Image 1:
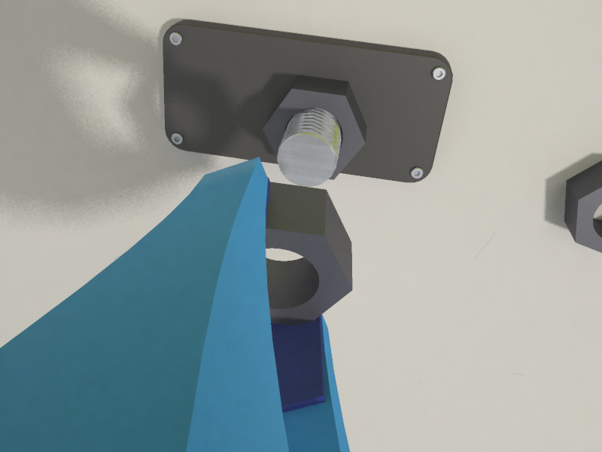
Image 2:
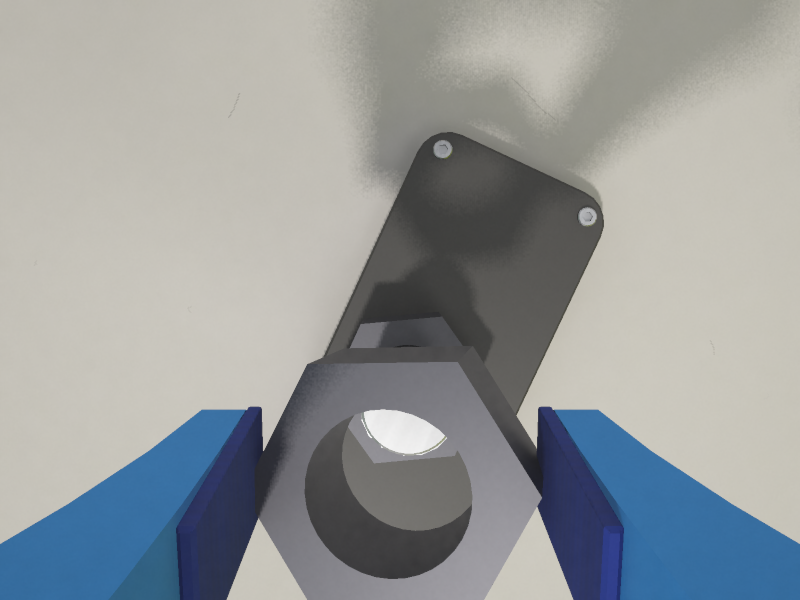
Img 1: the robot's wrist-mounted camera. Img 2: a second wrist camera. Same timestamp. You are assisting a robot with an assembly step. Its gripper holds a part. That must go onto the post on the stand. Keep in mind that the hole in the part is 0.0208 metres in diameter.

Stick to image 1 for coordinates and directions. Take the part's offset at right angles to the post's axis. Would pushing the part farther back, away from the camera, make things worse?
Yes
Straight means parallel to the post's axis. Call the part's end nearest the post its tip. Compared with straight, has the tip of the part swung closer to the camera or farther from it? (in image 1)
closer
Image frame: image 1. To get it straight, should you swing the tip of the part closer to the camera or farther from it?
farther
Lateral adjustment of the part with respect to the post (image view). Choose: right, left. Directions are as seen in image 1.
Right
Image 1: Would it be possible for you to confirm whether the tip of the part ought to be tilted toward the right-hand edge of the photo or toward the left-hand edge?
It ought to be tilted toward the right-hand edge.
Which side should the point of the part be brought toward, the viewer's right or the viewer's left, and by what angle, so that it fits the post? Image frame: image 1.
The viewer's right, 6.6°
